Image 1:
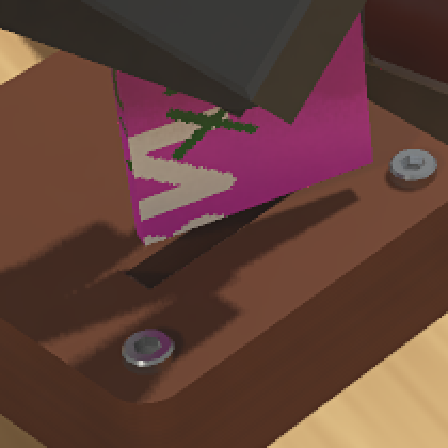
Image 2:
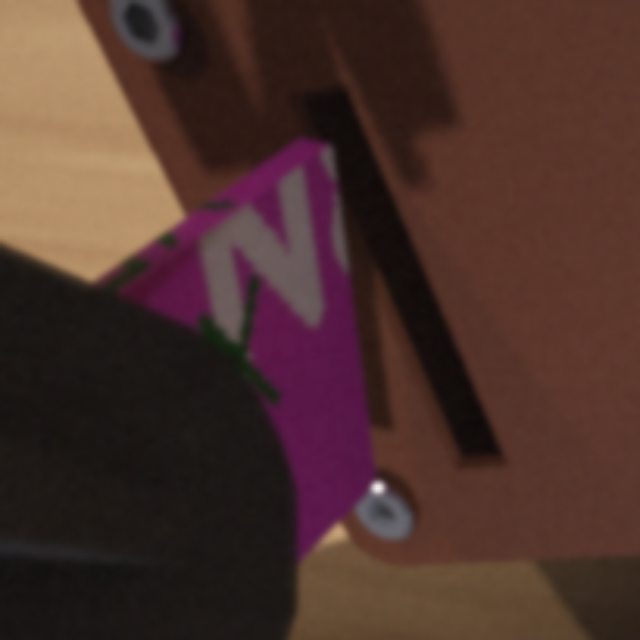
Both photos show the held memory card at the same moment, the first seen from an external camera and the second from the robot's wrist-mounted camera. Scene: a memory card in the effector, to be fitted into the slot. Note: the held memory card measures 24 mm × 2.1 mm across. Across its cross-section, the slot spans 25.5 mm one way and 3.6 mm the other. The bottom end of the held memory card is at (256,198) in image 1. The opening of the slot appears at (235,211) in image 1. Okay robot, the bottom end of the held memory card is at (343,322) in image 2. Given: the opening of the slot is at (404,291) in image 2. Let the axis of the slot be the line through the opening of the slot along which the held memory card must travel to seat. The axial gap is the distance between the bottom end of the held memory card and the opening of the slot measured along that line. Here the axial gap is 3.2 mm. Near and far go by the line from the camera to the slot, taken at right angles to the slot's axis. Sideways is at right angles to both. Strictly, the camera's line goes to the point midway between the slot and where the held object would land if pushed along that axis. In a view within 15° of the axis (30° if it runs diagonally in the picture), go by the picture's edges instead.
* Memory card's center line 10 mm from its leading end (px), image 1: (247,119)
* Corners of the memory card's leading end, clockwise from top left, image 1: (136,235), (363,152), (373,164), (145,247)
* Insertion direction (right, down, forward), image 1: [-0.03, 0.78, 0.62]
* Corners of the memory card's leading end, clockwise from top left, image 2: (301,137), (332,143), (378,482), (351,475)
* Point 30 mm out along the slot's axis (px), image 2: (123,553)
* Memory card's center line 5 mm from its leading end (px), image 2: (301,358)
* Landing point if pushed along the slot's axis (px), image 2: (368,300)
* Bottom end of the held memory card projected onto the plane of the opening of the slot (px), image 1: (259,223)
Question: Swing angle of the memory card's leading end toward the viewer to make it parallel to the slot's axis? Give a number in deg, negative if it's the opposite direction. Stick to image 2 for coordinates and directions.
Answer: 1
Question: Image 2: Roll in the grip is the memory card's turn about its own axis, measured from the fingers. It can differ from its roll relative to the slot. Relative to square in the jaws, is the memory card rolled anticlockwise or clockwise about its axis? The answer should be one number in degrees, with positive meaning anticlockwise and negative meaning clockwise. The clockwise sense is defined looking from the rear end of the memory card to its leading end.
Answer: -19
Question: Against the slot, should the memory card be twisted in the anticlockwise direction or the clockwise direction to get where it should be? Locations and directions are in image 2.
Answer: anticlockwise
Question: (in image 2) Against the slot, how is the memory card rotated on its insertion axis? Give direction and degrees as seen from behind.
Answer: Clockwise 19°
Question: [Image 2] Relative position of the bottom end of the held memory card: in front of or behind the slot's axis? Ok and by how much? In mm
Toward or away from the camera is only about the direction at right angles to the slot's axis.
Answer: 3 mm behind
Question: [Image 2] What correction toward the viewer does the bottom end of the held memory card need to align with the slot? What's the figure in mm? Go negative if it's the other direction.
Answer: 3
